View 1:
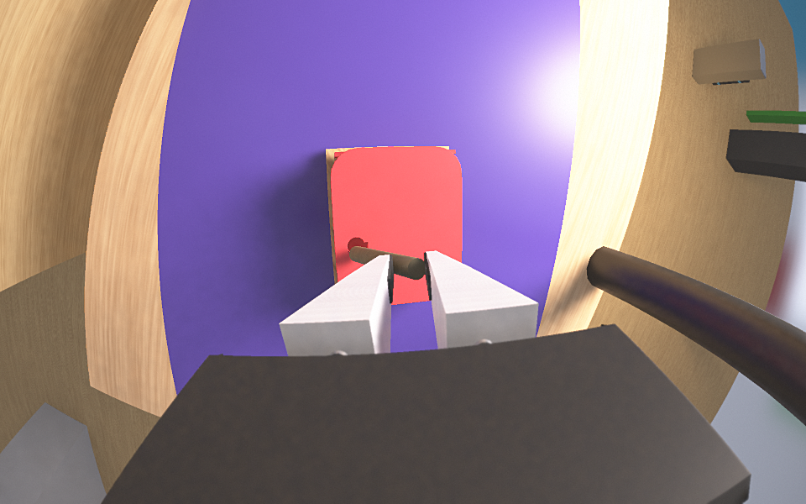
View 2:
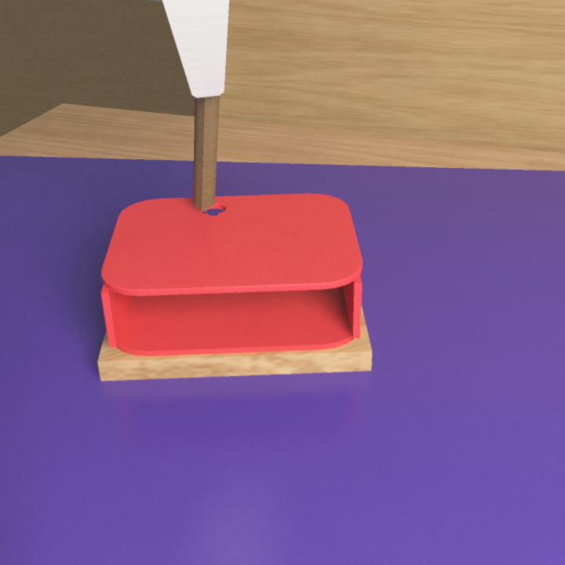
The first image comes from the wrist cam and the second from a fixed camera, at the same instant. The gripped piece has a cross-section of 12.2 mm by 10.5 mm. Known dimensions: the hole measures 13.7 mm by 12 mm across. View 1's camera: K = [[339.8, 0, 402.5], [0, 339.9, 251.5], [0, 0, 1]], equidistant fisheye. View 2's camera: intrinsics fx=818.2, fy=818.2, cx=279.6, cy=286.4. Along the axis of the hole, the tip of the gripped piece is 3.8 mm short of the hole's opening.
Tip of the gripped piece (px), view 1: (356, 253)
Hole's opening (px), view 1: (356, 246)
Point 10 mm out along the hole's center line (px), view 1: (357, 249)
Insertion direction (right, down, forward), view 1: [-0.21, -0.23, 0.95]
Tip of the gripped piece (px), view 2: (203, 201)
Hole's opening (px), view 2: (213, 208)
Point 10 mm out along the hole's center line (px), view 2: (211, 189)
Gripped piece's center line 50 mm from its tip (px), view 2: (206, 116)
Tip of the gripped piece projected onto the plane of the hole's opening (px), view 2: (204, 208)
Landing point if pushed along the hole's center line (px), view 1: (356, 252)
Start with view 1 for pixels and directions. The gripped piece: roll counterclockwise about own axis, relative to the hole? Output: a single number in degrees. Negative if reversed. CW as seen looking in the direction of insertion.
4
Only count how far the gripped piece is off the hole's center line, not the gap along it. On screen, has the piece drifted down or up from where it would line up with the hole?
Down
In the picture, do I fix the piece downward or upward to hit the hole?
Fix it upward in the picture.
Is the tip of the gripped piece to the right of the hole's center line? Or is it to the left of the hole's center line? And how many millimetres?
Left, 0.3 mm
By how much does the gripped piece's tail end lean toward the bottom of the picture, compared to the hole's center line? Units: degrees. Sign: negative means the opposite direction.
-7
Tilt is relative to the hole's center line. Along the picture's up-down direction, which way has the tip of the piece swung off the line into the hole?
Downward
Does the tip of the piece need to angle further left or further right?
Further right
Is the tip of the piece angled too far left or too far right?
Too far left
